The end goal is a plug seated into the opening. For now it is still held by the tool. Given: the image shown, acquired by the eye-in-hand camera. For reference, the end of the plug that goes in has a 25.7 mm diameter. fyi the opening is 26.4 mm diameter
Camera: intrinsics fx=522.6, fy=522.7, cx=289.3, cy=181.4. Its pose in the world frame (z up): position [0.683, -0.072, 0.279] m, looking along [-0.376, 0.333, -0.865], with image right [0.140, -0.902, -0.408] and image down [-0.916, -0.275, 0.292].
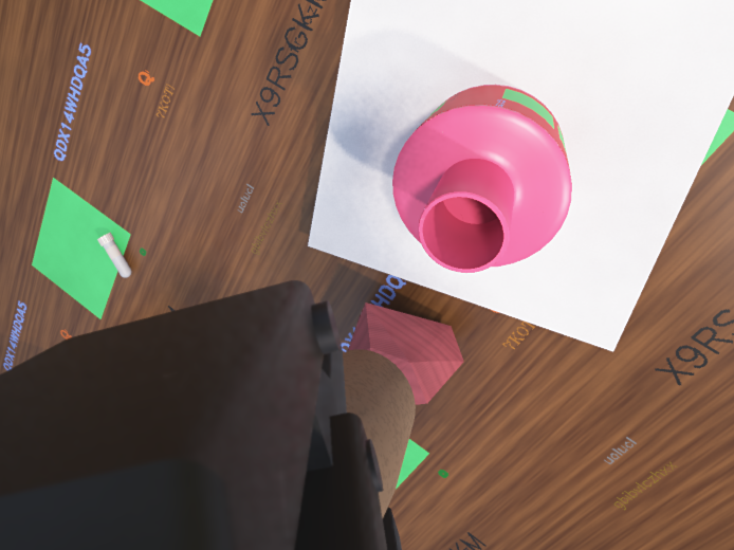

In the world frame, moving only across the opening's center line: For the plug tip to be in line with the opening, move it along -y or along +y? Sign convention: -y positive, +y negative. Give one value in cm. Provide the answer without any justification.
0.78
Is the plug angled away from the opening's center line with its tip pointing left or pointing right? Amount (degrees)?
8° right
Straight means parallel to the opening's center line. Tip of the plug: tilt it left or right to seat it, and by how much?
Left by 8°
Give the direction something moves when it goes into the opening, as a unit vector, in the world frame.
[0.00, 0.00, -1.00]
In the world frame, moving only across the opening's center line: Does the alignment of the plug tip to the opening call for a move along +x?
Yes
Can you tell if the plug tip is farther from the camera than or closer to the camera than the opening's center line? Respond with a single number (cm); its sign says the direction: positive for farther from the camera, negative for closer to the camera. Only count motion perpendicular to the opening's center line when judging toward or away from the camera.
0.48
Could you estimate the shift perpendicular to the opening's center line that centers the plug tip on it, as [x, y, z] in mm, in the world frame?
[4.2, -7.8, 0.0]
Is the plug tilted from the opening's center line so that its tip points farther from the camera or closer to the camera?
Farther
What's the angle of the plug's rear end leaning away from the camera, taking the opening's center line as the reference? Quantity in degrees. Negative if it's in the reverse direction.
-14
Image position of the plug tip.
[366, 398]
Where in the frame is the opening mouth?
[461, 233]
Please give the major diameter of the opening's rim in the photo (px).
82
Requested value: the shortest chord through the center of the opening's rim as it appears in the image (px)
71
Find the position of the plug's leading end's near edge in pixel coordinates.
[384, 356]
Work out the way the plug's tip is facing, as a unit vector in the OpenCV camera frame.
[0.46, -0.02, 0.89]
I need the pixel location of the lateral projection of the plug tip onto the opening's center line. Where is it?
[407, 398]
